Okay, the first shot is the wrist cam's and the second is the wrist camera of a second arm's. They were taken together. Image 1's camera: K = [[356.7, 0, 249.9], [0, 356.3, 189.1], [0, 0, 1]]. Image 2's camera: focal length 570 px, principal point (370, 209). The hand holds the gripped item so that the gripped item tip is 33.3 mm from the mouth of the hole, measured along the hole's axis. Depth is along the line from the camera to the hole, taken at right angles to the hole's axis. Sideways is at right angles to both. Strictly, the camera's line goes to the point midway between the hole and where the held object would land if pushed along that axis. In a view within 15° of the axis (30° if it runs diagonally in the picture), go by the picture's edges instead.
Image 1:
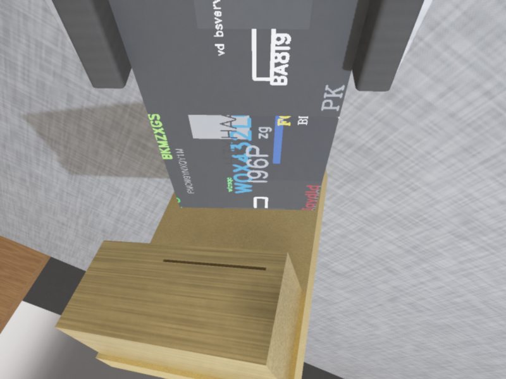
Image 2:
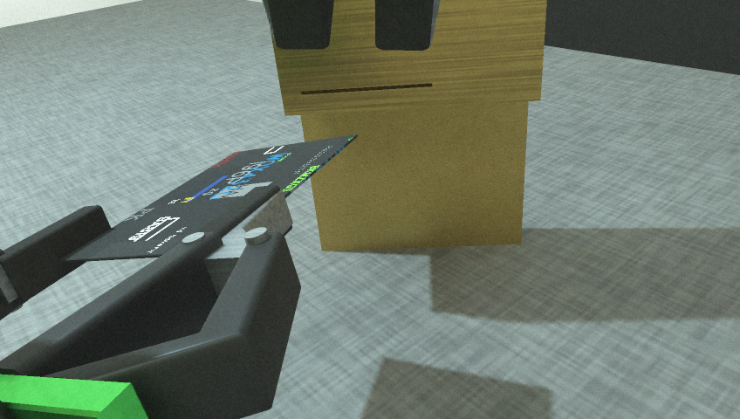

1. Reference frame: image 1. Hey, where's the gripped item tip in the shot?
(247, 208)
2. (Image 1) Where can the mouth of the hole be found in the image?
(211, 264)
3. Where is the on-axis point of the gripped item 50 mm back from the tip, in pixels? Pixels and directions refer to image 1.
(243, 117)
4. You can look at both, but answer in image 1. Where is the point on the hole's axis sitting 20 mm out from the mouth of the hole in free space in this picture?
(195, 241)
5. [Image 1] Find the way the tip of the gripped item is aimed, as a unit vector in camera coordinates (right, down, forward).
[0.01, 0.56, 0.83]
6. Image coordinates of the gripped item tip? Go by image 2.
(293, 144)
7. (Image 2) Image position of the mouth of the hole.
(365, 89)
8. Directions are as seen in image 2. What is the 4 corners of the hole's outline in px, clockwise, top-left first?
(302, 91), (429, 83), (430, 86), (303, 94)
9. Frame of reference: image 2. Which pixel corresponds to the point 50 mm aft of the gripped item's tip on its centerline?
(216, 198)
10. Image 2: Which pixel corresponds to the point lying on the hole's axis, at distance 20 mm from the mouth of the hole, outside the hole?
(361, 105)
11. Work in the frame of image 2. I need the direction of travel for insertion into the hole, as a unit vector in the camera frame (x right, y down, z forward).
[0.07, -0.50, 0.86]
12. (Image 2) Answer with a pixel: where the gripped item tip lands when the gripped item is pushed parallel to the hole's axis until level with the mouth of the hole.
(307, 112)
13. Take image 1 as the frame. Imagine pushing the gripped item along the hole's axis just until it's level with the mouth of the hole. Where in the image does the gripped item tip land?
(266, 251)
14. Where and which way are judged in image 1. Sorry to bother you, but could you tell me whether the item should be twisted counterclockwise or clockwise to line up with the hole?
Clockwise
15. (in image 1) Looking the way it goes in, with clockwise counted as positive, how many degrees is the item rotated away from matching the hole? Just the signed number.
-11
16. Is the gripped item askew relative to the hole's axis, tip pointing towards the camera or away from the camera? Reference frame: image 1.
away
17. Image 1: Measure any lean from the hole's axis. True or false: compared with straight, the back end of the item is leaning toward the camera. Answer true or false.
true
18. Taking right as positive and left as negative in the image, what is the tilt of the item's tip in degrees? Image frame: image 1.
-9°
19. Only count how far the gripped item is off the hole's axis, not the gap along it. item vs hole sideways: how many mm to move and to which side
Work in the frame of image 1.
25.3 mm, left
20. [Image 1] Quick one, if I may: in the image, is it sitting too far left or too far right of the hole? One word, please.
right
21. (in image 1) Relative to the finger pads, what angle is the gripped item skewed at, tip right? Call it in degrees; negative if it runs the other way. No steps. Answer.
0
